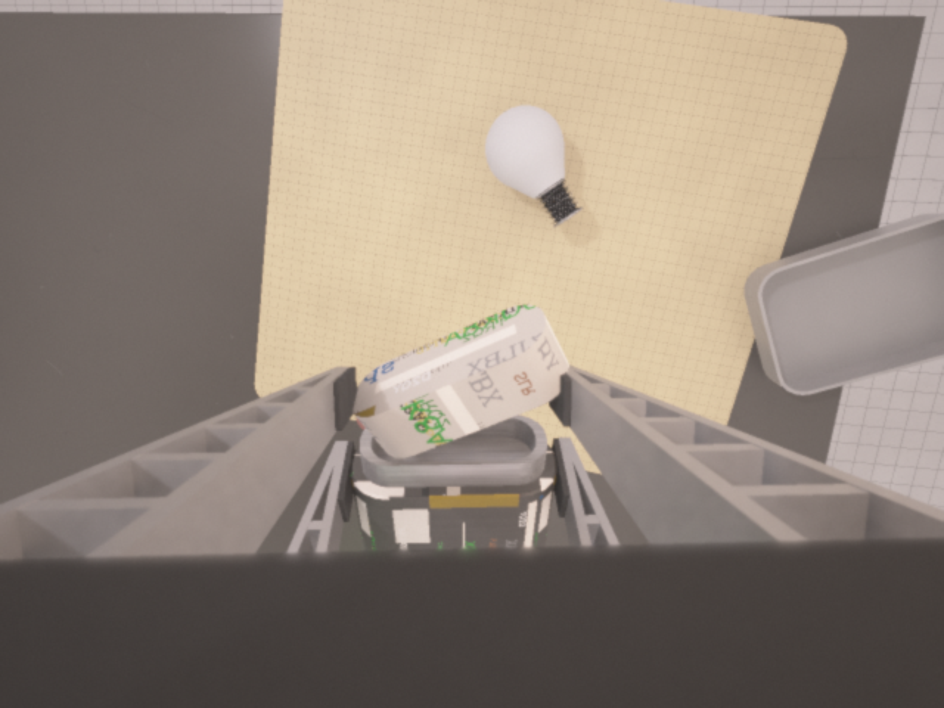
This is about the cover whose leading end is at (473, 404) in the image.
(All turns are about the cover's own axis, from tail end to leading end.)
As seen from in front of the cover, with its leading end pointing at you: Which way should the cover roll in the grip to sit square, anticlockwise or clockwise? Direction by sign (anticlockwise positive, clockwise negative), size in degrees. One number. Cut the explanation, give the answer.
-0.2
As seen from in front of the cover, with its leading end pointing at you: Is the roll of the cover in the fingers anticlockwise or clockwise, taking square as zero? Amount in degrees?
0.2° anticlockwise
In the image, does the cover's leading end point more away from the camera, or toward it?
away
